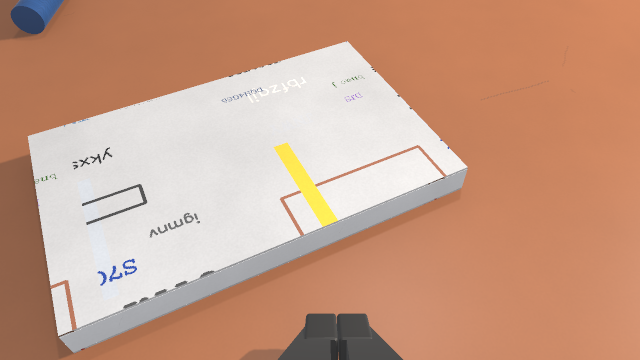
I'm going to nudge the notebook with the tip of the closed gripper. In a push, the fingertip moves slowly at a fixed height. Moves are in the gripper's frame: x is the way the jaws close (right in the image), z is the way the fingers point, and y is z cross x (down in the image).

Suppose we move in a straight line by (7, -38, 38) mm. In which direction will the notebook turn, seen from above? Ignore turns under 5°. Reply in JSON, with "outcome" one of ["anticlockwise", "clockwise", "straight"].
{"outcome": "anticlockwise"}

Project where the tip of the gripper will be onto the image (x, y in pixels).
(353, 185)

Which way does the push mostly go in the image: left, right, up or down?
up

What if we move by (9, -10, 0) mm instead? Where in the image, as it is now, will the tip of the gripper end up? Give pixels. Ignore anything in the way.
(367, 291)

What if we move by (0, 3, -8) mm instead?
(337, 346)
